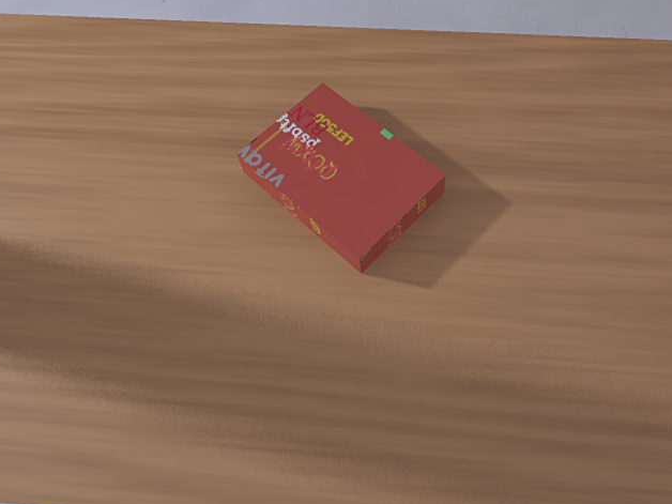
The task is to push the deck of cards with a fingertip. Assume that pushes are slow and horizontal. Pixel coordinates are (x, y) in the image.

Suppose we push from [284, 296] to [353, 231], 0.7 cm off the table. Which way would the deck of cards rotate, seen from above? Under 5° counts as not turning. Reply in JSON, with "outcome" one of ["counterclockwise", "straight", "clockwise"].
{"outcome": "counterclockwise"}
